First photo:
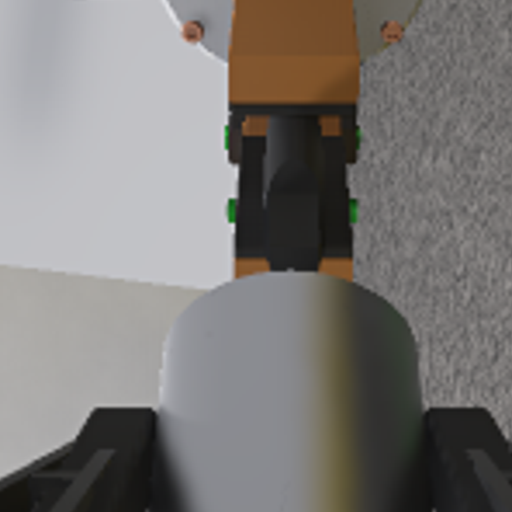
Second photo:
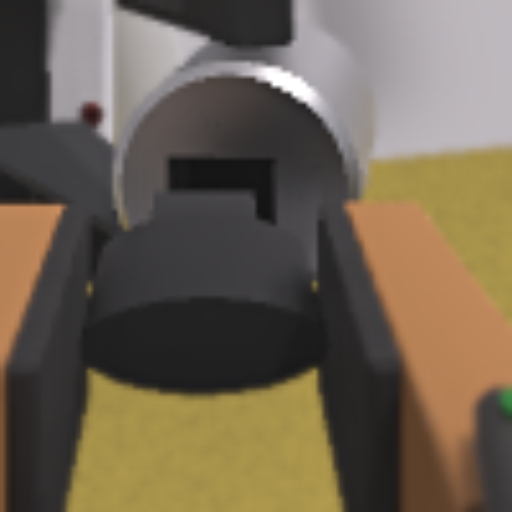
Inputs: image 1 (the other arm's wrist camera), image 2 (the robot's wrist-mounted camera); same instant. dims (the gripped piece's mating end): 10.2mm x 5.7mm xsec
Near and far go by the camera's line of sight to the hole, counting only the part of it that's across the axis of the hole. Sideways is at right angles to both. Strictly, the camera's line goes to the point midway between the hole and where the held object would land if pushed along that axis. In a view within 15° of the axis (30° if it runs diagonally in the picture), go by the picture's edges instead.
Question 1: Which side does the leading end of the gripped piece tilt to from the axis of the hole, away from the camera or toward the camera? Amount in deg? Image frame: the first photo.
Toward, 10°
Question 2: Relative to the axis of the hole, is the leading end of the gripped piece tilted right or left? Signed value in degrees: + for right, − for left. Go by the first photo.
0
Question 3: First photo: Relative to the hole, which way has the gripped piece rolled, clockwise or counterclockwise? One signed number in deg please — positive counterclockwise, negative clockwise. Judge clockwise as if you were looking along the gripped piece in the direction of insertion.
0
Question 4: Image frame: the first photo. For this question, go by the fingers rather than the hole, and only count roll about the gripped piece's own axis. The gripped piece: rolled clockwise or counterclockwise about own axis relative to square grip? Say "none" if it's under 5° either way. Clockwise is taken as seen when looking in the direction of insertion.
none
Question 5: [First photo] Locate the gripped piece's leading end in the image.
(294, 282)
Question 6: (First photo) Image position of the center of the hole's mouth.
(294, 345)
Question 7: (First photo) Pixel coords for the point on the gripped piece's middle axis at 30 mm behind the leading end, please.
(294, 159)
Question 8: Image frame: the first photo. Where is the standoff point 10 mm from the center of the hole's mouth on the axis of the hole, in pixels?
(294, 281)
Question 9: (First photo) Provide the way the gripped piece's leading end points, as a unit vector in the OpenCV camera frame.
[0.00, 0.59, -0.81]
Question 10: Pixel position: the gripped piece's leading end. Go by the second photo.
(204, 218)
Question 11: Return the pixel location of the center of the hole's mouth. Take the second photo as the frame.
(220, 192)
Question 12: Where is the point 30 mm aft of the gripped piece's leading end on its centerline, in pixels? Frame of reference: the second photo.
(204, 328)
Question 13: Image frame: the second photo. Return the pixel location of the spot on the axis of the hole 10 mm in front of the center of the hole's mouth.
(204, 218)
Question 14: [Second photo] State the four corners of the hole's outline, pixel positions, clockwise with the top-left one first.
(169, 158), (272, 162), (272, 226), (169, 221)
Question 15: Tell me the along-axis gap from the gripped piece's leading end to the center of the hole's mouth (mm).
10 mm
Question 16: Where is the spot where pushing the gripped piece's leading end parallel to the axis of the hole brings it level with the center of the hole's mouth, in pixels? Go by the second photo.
(220, 191)
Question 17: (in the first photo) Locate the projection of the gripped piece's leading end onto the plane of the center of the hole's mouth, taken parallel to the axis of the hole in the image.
(294, 345)
